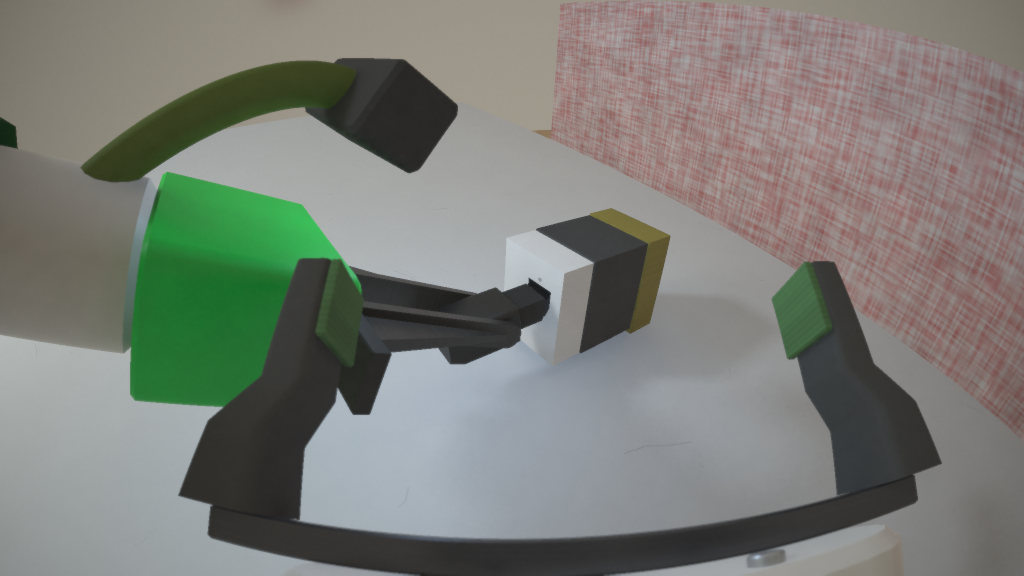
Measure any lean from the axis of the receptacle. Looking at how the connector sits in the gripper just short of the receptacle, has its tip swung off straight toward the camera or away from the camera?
Its tip has swung 7.4° toward the camera.
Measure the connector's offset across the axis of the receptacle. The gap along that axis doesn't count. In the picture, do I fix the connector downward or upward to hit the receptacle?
Fix it upward in the picture.
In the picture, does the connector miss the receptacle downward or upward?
It misses downward in the picture.
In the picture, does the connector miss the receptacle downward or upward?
It misses downward in the picture.
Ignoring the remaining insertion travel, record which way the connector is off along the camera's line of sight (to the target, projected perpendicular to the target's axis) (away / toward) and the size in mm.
Away, 1 mm
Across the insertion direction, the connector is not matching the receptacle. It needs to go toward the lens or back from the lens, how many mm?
Toward the lens, 1 mm.
